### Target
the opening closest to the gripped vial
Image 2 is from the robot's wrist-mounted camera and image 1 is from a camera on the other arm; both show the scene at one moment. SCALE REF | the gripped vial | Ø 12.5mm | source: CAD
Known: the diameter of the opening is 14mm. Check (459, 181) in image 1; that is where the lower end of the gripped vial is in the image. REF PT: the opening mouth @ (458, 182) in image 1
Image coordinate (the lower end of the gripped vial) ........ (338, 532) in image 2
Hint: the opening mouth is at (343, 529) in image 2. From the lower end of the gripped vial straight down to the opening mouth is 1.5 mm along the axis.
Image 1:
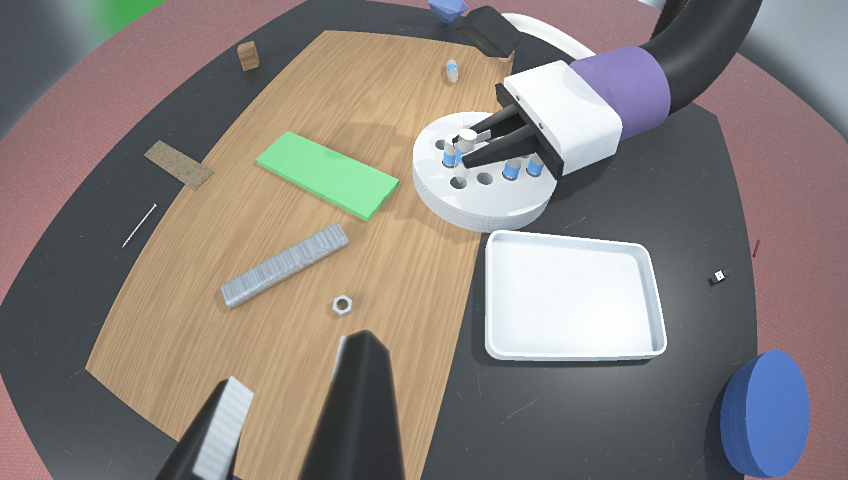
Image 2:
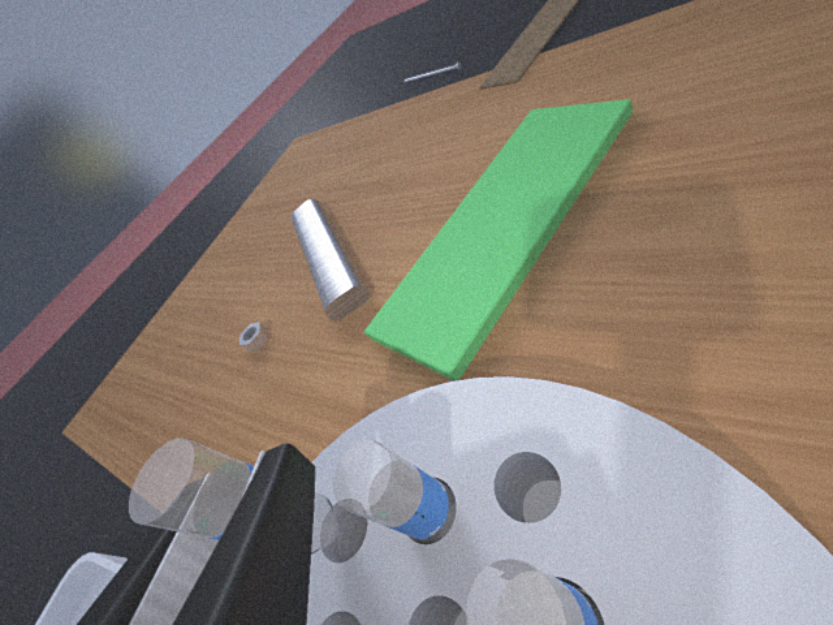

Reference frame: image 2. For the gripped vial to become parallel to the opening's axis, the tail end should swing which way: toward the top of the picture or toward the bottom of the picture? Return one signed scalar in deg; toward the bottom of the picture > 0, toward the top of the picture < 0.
-1
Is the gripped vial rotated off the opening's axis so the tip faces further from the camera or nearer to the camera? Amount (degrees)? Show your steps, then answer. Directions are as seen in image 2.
If it were straight, the gripped vial would be seen about 39° from end-on
It's seen about 36° from end-on
Its tail end leans 39 - 36 = 3° nearer to the camera, so its tip points further from the camera
Final answer: further, 3°
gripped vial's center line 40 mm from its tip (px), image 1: (466, 142)
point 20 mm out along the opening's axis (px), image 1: (461, 165)
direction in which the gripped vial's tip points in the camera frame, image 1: [-0.05, 0.58, 0.82]
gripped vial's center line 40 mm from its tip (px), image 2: (204, 491)
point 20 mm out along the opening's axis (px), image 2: (286, 509)
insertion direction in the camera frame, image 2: [0.47, 0.57, 0.68]
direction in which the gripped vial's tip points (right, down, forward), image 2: [0.42, 0.56, 0.71]
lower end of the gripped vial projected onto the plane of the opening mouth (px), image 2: (342, 533)
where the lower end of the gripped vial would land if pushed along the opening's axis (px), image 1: (459, 182)
